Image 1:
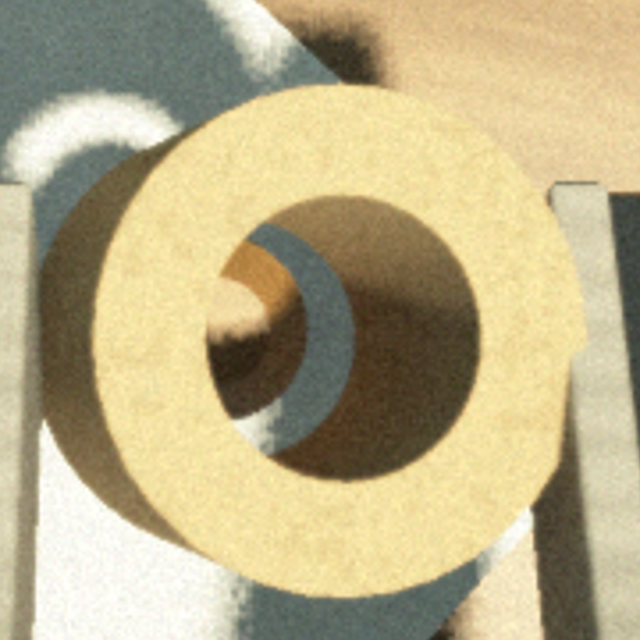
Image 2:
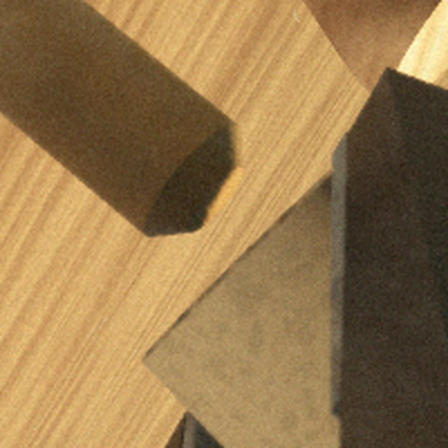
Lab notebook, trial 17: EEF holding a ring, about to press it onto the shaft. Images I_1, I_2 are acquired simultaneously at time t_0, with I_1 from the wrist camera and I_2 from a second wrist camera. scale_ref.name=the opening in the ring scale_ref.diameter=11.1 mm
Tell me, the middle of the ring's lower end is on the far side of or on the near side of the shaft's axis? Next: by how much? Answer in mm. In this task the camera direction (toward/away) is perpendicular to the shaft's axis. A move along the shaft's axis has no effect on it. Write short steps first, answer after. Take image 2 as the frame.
Leading end at (253,248), shaft at (216,200)
Gap along the axis ≈ 3.7 mm
Pushed straight on, it lands at (209,211)
Its miss has a component of 2.5 px to the far side
Scale that way ≈ 3.87 px/mm
Offset = 2.5 / 3.87 = 0.6 mm
Answer: Far side, 0.6 mm
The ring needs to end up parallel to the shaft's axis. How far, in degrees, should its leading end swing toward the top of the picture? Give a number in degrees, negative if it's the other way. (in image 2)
-6
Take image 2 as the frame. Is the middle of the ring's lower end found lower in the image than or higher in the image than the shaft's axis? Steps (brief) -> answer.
Leading end at (253,248), shaft at (216,200)
Gap along the axis ≈ 3.7 mm
Pushed straight on, it lands at (209,211)
Its miss has a component of 12.9 px toward the bottom of the picture
Scale that way ≈ 15.97 px/mm
Offset = 12.9 / 15.97 = 0.8 mm
Answer: Lower
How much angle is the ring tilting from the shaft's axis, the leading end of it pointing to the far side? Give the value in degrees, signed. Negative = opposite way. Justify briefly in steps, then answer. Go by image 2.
If it were straight, the ring would be seen about 78° from end-on
It's seen about 89° from end-on
Its rear end leans 89 - 78 = 11° to the far side, so its leading end points to the near side
Answer: -11
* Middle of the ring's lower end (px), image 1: (238,338)
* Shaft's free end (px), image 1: (215,332)
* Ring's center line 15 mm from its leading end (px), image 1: (322,337)
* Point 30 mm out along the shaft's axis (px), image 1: (230,390)
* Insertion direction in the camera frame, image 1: [0.00, 0.04, 1.00]
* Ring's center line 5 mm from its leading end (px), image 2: (309,305)
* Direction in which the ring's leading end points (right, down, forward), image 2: [-0.70, -0.71, 0.05]
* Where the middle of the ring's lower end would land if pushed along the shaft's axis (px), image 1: (236,332)
